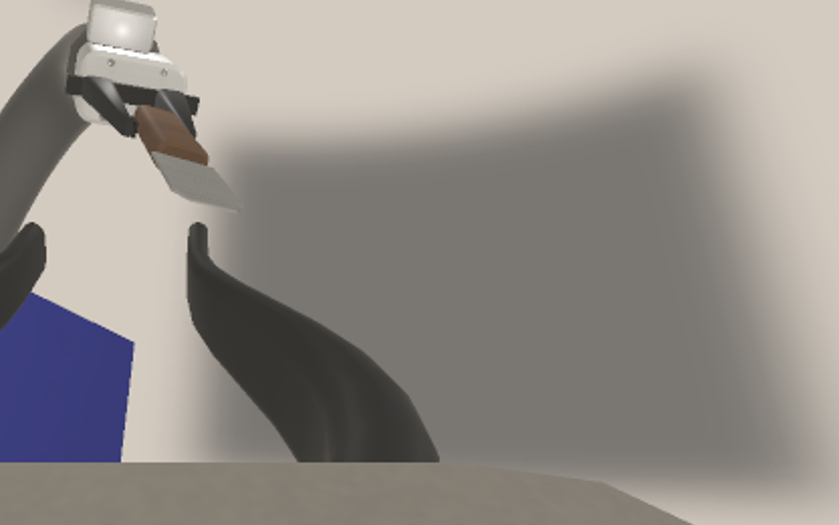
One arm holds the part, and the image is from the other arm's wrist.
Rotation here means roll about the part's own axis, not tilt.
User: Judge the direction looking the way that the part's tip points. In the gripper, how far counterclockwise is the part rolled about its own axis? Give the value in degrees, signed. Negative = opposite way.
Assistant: +7
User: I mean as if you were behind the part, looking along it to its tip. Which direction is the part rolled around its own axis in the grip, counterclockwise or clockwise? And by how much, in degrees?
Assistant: counterclockwise, 7 degrees
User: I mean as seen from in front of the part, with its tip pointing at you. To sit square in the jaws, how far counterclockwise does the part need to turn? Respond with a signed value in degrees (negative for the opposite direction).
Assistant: +7
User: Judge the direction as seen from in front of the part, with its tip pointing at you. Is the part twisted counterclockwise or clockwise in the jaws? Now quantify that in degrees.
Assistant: clockwise, 7 degrees
